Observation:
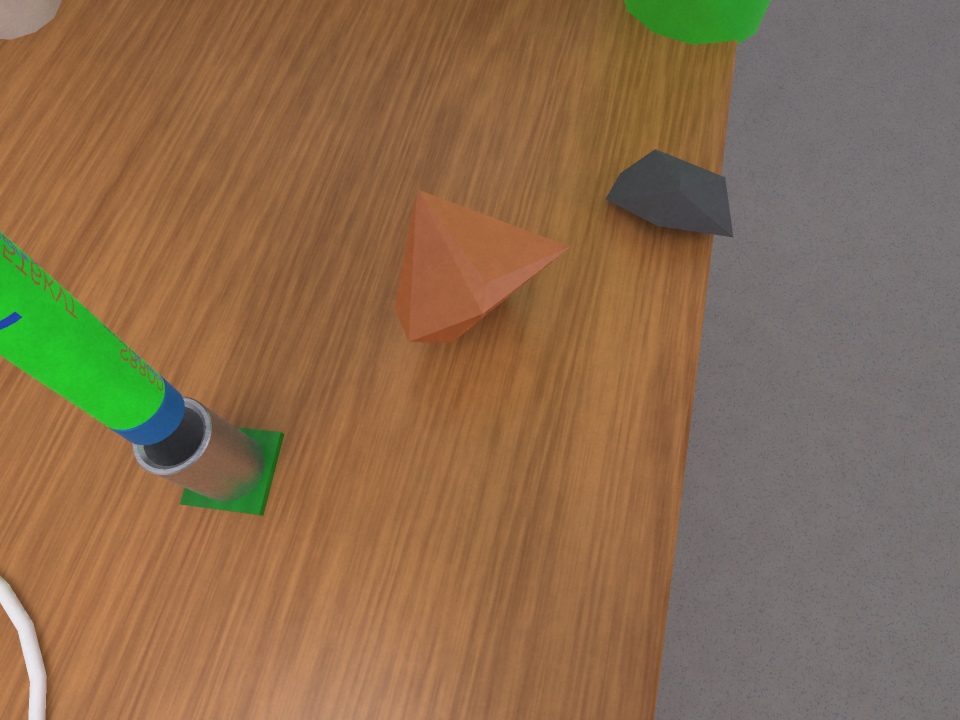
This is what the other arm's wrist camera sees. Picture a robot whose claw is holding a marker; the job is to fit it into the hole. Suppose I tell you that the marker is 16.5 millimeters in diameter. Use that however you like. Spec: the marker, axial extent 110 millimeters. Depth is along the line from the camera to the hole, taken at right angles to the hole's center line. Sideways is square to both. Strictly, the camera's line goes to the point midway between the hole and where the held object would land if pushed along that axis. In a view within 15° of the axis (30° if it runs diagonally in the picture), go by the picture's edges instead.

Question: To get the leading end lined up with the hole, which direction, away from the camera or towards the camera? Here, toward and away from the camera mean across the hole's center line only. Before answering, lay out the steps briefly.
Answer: Leading end at (154, 416), hole at (171, 434)
Gap along the axis ≈ 20.2 mm
Pushed straight in, it lands at (193, 438)
Its miss has a component of 20.9 px towards the camera
Scale that way ≈ 3.09 px/mm
Offset = 20.9 / 3.09 = 6.8 mm
=> Away
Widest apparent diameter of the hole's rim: 67 px
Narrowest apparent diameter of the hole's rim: 53 px
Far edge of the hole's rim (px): (147, 421)
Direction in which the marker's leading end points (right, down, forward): [0.07, 0.47, 0.88]
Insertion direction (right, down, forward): [0.09, 0.40, 0.91]
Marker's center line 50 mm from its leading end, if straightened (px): (4, 329)
